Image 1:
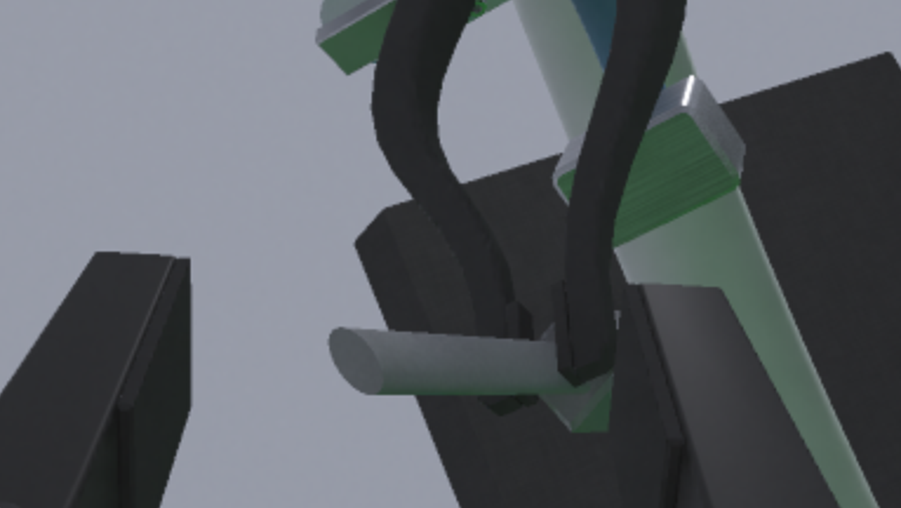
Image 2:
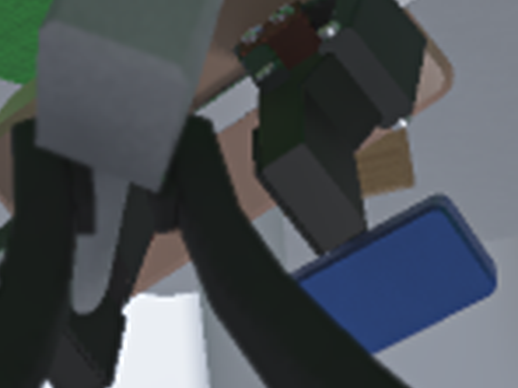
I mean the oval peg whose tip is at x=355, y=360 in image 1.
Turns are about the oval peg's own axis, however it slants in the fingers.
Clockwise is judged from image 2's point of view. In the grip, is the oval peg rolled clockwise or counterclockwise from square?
clockwise
